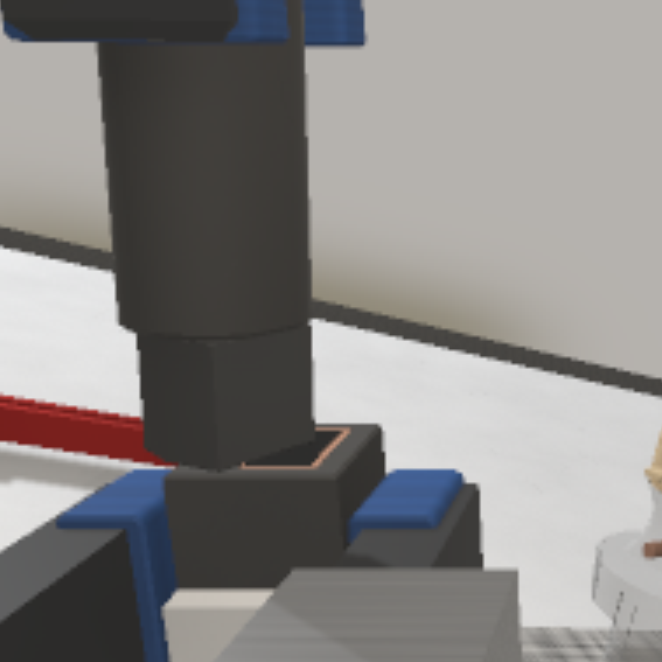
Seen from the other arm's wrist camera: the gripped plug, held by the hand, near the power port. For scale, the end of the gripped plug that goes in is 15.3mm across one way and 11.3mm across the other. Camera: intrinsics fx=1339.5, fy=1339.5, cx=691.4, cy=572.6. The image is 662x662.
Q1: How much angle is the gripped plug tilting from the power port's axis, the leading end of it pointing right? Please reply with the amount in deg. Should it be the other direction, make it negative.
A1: -4
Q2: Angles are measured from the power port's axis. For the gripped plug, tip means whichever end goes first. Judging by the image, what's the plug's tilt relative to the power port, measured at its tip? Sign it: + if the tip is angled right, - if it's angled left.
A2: -4°
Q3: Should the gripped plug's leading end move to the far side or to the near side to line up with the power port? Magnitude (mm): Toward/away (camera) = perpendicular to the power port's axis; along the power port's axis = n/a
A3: 20 mm to the far side
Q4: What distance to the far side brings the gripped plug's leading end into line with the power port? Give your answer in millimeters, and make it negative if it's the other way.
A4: 20
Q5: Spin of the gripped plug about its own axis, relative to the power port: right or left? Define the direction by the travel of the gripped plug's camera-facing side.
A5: Left
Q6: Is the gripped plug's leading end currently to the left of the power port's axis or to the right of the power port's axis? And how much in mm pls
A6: 6 mm left
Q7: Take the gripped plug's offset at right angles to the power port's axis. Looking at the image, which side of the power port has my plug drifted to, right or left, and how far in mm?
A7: Left, 6 mm
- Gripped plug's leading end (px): (224, 448)
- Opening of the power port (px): (279, 447)
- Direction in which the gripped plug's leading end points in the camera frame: [-0.07, 0.94, 0.33]
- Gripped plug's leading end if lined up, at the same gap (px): (274, 402)
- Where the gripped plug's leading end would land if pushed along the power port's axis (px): (231, 499)
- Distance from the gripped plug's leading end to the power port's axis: 21 mm
